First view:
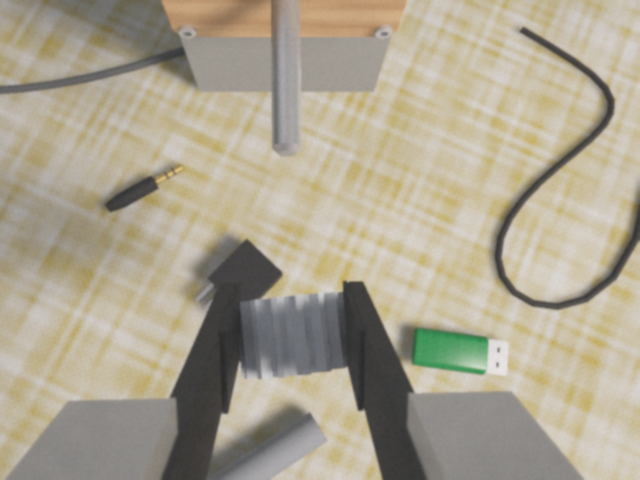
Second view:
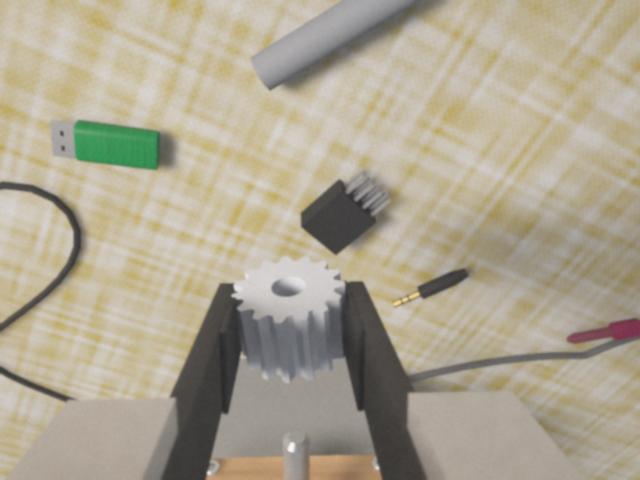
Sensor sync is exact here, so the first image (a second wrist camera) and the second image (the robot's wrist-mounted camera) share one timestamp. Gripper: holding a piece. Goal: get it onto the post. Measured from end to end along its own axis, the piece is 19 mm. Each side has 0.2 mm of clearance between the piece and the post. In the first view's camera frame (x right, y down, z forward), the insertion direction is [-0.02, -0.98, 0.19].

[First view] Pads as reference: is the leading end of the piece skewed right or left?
Left

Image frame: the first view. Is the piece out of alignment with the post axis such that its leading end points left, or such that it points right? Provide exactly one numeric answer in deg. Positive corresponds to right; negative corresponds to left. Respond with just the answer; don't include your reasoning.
-5

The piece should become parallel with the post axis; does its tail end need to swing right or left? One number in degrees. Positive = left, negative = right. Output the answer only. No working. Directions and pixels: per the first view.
5

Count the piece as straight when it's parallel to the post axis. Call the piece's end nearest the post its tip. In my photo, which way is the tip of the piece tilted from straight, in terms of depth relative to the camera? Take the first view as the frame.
Toward the camera

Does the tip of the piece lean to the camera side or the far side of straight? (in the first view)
It leans to the camera side, by 3°.
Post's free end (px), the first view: (286, 153)
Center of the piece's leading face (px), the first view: (289, 297)
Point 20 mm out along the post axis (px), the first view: (287, 223)
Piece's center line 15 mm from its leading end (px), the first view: (295, 355)
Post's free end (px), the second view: (296, 437)
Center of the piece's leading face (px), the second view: (295, 344)
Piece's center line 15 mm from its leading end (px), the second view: (289, 299)
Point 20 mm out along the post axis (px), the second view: (296, 393)
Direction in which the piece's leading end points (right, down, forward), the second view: [0.08, 0.86, 0.51]
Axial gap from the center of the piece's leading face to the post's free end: 40 mm
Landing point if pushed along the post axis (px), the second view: (296, 439)
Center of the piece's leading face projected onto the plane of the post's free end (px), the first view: (287, 152)

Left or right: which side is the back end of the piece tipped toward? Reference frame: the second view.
Left

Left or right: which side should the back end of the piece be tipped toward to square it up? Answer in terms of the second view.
Right

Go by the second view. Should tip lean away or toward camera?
away

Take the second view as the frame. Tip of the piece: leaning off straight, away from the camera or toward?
Toward
